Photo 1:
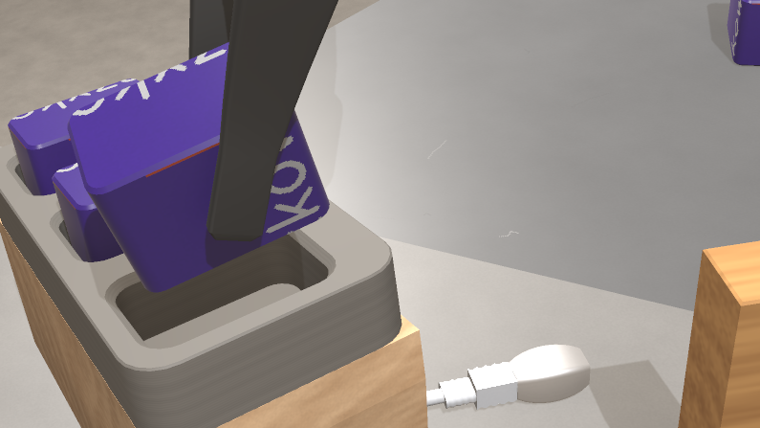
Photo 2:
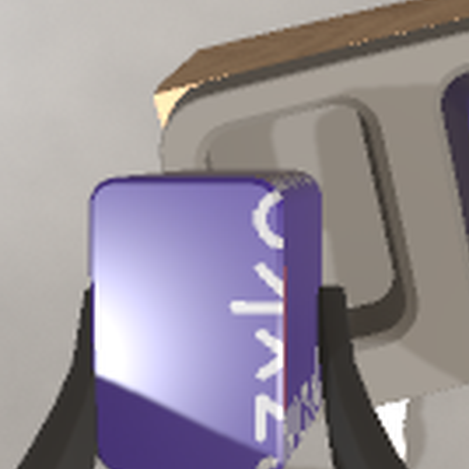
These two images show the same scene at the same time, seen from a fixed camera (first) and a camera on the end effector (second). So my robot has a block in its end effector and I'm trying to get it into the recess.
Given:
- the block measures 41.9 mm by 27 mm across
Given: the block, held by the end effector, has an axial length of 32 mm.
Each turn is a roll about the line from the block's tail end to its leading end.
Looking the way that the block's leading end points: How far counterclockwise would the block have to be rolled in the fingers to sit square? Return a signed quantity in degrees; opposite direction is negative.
0
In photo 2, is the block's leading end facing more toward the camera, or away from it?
away
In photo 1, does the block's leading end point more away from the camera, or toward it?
away
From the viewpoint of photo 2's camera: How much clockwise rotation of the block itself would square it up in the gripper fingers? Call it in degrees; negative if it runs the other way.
0
